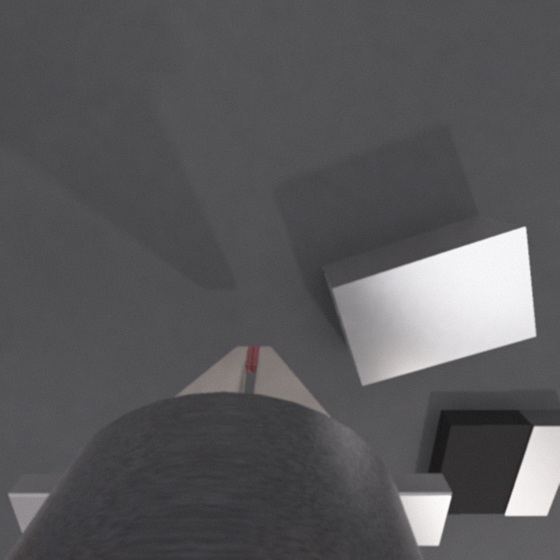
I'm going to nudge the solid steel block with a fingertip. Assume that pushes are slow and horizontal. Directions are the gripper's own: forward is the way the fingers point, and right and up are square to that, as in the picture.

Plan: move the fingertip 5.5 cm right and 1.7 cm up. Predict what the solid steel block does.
It slides along with almost no turn.

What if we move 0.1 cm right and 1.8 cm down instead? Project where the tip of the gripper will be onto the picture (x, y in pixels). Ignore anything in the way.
(255, 381)

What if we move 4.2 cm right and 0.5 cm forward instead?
(341, 344)
